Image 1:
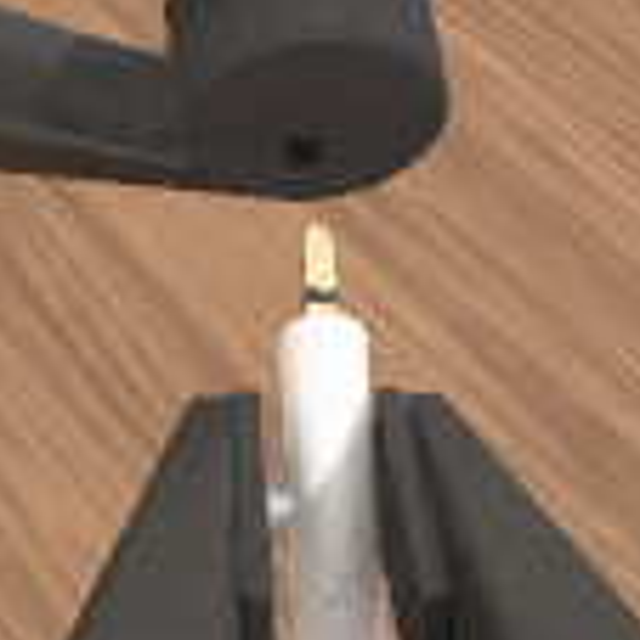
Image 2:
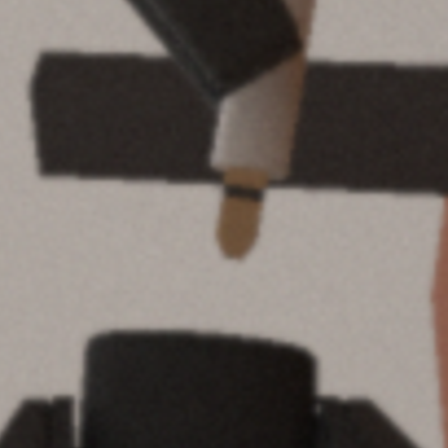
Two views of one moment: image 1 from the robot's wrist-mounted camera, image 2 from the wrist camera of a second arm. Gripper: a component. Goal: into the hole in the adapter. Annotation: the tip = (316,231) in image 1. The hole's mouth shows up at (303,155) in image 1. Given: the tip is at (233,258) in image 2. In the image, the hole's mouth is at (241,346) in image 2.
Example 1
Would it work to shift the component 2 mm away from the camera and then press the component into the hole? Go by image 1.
Not yet. Tilt the component's rear end 4° right and 7° towards the camera, pivoting on its tip. Then make that move, and guide it straight in.
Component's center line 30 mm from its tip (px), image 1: (334,549)
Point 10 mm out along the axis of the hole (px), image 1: (314,238)
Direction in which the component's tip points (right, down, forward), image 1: [-0.01, -0.83, 0.56]
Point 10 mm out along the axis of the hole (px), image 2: (246,260)
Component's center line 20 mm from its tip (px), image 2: (262,96)
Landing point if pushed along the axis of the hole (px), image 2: (228,346)
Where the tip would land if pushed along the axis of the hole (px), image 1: (304,145)
